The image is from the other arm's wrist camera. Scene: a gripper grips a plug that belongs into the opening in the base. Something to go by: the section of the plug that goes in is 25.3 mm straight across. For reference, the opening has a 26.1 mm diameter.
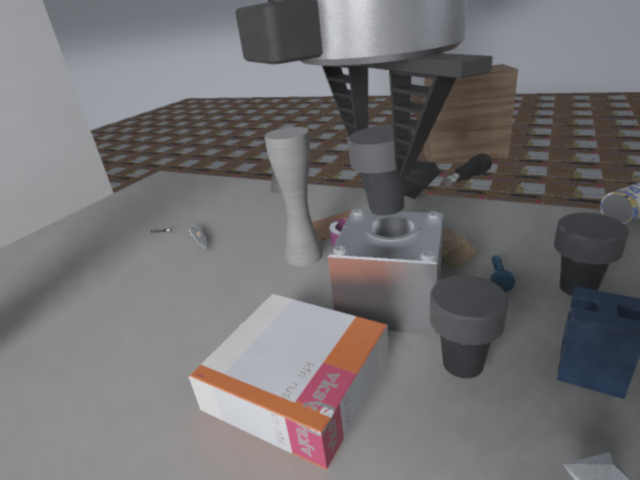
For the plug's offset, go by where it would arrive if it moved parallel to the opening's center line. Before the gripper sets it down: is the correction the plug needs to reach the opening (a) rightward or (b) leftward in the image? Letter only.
a
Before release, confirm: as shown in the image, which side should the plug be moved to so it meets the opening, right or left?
Right
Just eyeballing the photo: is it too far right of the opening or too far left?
It's too far left.
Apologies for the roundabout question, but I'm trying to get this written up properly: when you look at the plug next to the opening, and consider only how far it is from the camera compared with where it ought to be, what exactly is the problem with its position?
It's too far from the camera
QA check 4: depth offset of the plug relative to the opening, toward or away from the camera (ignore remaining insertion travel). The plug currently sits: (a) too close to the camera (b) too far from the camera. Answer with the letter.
b
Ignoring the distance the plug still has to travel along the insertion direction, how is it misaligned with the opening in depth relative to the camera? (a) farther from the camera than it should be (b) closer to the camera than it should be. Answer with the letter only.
a
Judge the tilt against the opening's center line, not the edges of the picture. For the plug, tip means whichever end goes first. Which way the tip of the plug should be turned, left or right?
It should be turned to the left.
